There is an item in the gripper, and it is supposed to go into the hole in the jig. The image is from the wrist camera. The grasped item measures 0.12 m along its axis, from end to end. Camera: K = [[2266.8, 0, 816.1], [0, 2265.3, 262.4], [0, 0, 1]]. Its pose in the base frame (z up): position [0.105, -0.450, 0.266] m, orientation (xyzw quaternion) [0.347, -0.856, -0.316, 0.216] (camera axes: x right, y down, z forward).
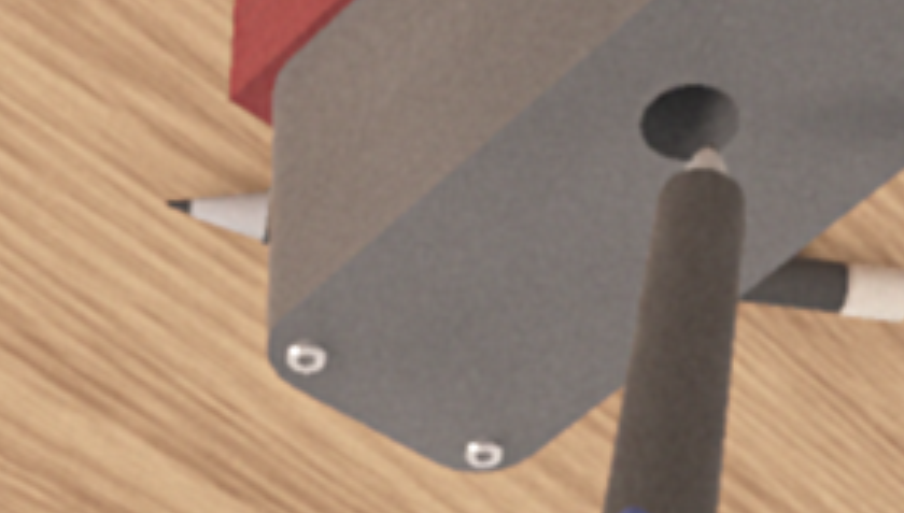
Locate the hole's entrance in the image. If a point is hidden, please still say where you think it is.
[690, 123]
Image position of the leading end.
[710, 145]
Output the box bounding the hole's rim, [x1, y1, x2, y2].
[640, 84, 739, 160]
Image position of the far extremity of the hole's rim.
[696, 159]
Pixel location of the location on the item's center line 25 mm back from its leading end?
[695, 257]
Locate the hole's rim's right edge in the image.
[739, 114]
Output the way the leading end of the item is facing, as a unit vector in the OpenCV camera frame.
[0.01, -0.46, 0.89]
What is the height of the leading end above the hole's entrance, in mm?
6.3
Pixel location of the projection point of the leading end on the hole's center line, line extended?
[696, 163]
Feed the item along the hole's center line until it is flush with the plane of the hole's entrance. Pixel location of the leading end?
[703, 106]
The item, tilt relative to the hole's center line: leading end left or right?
right
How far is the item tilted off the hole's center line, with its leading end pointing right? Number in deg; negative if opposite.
7.4
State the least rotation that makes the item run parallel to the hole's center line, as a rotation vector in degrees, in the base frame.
[-5, -19, 0]
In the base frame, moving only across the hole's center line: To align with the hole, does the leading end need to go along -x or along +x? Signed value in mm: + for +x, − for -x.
-0.6
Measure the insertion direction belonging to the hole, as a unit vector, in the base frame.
[0.00, 0.00, -1.00]
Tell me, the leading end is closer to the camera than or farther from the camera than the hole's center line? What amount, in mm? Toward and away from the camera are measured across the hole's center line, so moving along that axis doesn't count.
2.0 mm closer
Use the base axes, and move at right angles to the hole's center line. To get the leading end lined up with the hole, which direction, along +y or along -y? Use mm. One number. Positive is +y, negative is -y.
2.5
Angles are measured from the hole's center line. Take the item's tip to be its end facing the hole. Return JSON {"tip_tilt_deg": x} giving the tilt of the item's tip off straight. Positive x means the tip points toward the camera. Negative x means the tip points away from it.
{"tip_tilt_deg": -18.1}
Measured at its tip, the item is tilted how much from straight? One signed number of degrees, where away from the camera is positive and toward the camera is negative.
+18.1°
